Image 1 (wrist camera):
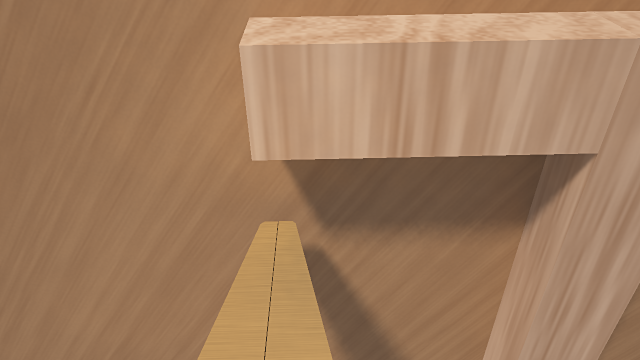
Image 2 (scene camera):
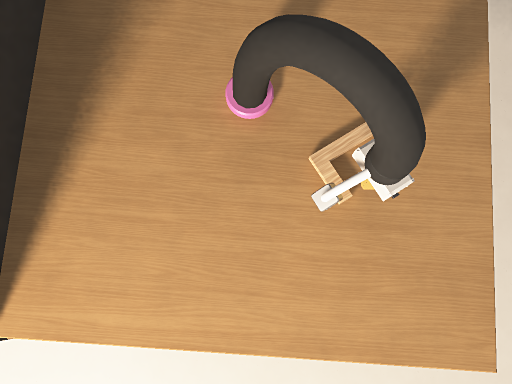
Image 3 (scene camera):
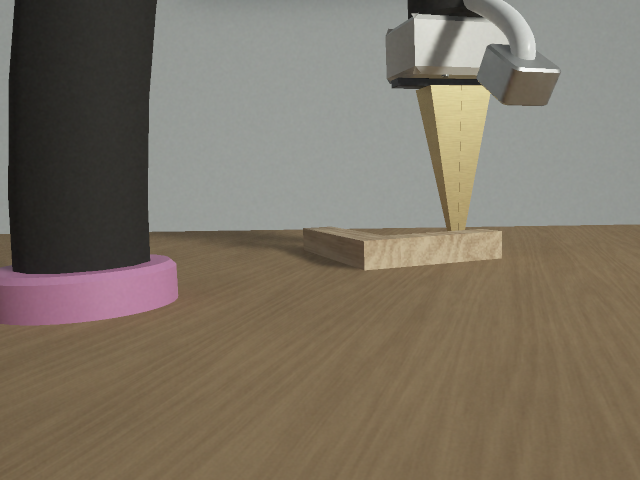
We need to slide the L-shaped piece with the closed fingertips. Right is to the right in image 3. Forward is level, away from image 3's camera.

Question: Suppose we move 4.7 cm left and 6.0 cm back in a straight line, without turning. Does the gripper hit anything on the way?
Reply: Yes.
